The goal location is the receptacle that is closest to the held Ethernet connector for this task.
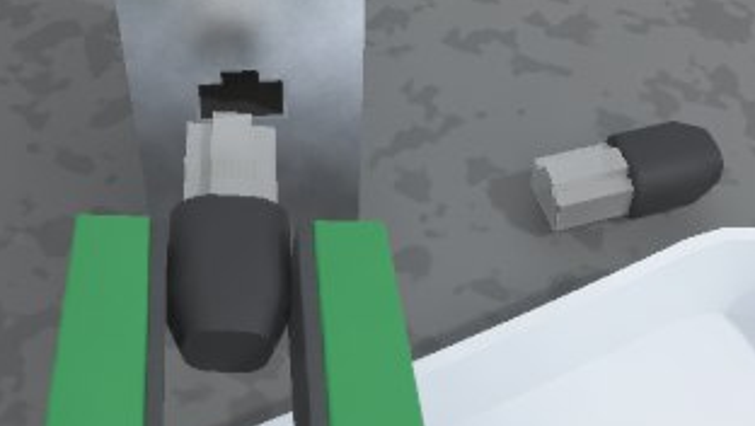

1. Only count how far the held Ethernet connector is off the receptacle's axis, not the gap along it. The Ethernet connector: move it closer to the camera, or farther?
Farther
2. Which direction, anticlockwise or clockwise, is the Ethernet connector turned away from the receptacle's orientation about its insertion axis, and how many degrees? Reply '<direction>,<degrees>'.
clockwise,7
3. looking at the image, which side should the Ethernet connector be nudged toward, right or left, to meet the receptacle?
right
